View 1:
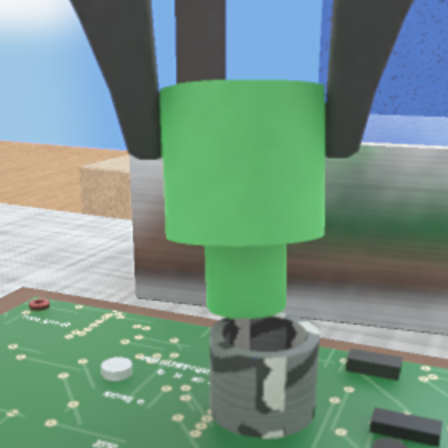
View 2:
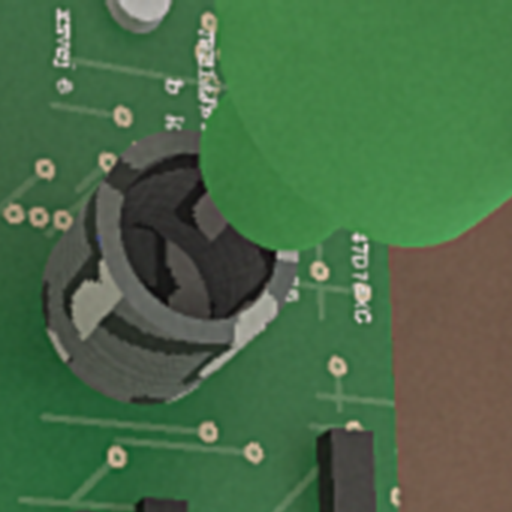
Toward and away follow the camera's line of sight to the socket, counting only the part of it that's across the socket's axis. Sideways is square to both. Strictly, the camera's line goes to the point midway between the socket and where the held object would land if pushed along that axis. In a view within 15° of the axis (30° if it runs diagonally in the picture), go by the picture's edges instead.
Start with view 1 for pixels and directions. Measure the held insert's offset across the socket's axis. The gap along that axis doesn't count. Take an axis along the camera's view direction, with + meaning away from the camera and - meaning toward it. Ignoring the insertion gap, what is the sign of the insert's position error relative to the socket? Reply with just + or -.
+
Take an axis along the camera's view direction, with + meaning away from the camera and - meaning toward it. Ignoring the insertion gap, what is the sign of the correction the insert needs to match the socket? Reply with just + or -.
-
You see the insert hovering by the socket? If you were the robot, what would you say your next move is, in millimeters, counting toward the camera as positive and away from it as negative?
+6.9 mm
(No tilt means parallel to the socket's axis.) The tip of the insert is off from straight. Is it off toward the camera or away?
toward
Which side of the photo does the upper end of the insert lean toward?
The left.
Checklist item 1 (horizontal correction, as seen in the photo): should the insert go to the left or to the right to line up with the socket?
Right
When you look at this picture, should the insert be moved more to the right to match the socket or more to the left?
right
